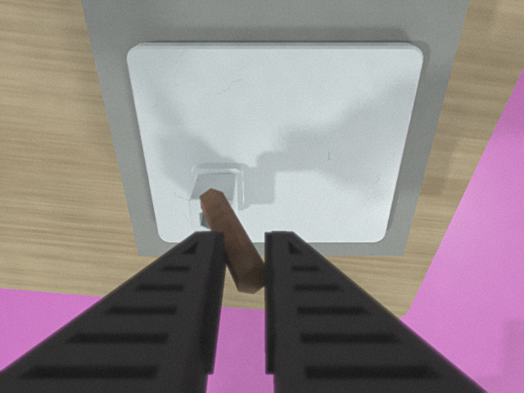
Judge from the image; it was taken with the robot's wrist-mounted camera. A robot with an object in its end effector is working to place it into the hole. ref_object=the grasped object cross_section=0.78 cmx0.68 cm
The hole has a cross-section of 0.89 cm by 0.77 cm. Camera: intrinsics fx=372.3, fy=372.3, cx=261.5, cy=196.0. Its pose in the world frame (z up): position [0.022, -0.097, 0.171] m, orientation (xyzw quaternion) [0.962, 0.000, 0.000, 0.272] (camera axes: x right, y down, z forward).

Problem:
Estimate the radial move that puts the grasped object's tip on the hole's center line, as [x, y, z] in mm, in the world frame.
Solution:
[-0.7, -8.9, 0.0]
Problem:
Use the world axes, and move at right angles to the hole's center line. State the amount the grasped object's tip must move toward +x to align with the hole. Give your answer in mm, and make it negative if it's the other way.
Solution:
-1
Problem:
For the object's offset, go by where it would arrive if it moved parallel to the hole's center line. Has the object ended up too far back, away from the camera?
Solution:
No
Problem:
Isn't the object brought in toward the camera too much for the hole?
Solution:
Yes
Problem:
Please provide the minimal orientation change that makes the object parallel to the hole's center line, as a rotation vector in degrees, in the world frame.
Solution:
[1, -21, 0]
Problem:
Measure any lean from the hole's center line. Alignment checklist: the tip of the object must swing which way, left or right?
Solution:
right
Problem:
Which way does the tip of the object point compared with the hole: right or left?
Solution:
Left
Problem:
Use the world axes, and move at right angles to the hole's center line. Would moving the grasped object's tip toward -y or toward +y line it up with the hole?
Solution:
-y
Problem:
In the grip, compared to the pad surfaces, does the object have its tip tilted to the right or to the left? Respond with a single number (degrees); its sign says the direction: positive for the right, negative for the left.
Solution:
-21
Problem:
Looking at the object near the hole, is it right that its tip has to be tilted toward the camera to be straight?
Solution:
Yes
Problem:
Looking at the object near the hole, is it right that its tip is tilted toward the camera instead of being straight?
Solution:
No
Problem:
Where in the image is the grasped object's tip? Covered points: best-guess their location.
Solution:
x=211, y=199
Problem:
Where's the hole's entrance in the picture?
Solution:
x=212, y=219
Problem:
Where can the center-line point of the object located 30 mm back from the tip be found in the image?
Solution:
x=244, y=264
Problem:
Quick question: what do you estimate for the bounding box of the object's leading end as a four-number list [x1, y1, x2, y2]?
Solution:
[199, 188, 223, 210]
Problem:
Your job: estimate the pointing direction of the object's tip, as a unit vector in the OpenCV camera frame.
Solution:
[-0.36, -0.48, 0.80]
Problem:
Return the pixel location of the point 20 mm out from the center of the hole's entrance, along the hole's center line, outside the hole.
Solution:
x=203, y=263
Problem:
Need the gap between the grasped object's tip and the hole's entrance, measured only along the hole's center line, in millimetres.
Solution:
3 mm
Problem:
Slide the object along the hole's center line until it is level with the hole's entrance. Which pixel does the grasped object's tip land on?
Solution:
x=212, y=194
